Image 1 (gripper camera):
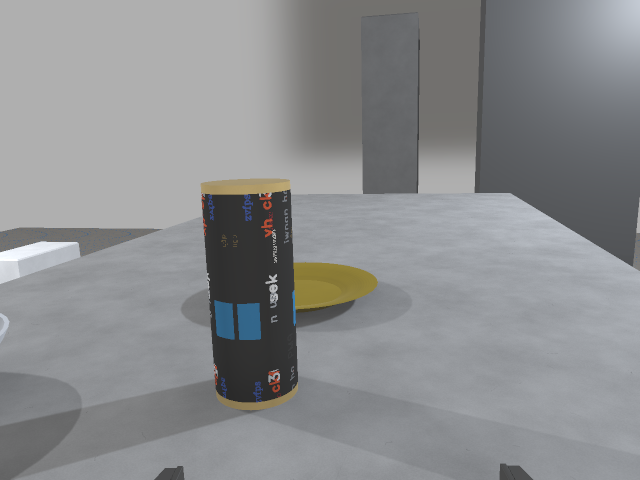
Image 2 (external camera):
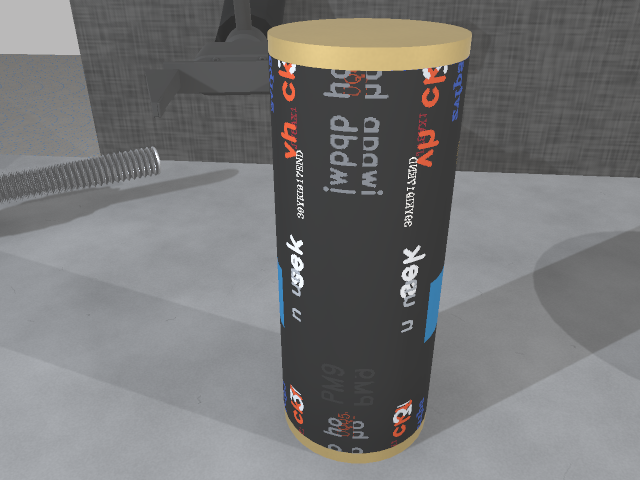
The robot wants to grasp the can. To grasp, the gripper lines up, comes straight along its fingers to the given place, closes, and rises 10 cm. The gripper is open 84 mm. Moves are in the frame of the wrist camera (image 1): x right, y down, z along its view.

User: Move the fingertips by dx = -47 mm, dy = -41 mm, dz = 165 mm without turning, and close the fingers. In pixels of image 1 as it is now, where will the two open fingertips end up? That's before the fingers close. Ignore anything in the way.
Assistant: (181, 279) and (319, 276)

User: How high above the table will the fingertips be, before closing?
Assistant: 76 mm

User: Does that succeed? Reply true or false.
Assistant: true

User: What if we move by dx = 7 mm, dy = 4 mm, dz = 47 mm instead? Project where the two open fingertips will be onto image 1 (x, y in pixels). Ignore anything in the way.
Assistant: (239, 429) and (471, 426)
